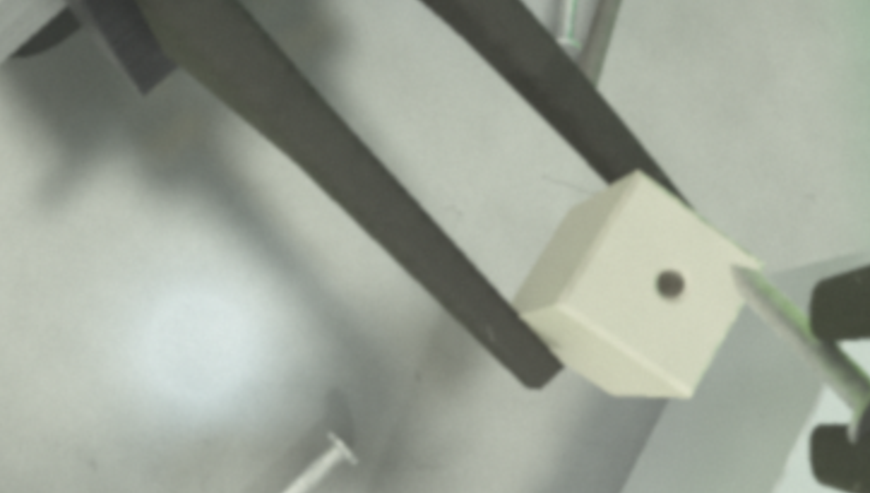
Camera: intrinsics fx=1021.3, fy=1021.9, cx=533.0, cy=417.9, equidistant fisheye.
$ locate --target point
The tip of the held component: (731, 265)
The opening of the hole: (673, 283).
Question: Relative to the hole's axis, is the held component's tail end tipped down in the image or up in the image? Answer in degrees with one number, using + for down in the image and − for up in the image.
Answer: 27

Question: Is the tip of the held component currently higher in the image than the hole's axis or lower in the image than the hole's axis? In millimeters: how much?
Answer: higher, 0.4 mm

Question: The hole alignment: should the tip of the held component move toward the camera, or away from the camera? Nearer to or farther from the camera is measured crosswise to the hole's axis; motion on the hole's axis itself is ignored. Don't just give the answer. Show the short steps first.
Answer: Tip at (731, 265), hole at (673, 283)
Gap along the axis ≈ 11.0 mm
Pushed straight in, it lands at (693, 274)
Its miss has a component of 21.6 px away from the camera
Scale that way ≈ 7.36 px/mm
Offset = 21.6 / 7.36 = 2.9 mm
=> toward
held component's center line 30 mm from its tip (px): (859, 391)
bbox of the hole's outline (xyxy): [658, 267, 687, 298]
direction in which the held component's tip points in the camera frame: [-0.23, -0.50, 0.83]
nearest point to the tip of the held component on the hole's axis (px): (709, 274)
